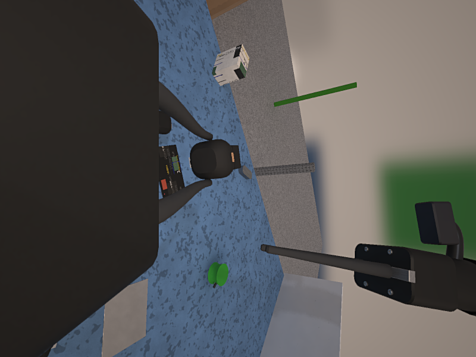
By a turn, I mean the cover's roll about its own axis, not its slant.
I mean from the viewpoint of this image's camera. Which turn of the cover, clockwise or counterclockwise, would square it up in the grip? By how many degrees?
clockwise, 6°
